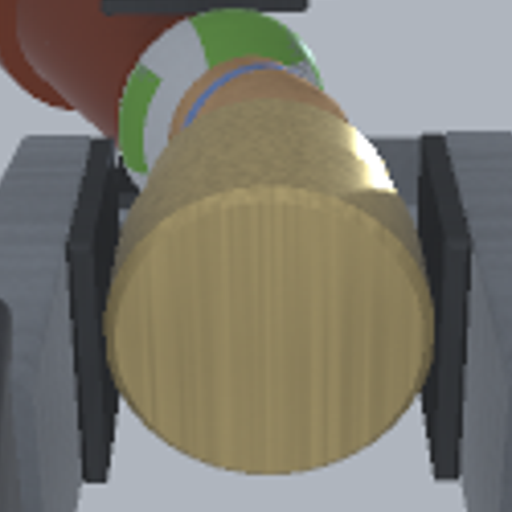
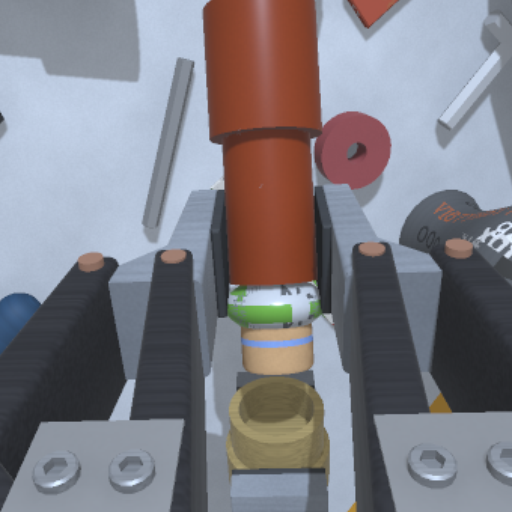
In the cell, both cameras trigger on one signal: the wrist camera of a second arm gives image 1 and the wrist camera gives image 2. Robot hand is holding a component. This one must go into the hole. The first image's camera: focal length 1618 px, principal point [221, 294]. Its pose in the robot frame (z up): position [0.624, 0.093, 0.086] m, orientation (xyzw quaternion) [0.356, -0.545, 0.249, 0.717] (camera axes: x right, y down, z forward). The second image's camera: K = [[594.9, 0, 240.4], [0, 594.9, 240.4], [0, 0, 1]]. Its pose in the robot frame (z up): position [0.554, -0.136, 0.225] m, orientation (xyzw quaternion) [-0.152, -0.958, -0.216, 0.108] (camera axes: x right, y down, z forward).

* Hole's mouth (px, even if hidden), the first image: [268, 218]
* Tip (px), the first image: [284, 166]
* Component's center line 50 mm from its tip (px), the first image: [105, 23]
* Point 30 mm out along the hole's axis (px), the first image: [267, 103]
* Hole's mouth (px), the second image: [276, 407]
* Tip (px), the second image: [278, 366]
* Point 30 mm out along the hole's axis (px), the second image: [272, 307]
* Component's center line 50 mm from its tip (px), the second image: [266, 156]
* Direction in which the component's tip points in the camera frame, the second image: [0.06, 1.00, 0.01]
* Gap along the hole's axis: 14.3 mm
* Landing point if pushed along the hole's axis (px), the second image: [280, 412]
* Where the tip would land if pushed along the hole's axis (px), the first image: [286, 226]

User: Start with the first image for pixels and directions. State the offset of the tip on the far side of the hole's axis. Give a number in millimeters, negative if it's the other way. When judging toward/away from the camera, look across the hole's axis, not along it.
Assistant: +0.9

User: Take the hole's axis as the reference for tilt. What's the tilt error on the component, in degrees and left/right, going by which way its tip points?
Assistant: 26° right

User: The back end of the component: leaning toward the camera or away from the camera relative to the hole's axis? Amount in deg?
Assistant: Toward, 1 degree

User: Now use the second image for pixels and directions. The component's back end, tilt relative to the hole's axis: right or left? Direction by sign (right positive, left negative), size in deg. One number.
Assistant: -1

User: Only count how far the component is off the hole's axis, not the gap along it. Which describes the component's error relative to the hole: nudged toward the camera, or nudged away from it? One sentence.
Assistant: It's nudged toward the camera.

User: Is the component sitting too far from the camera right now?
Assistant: No
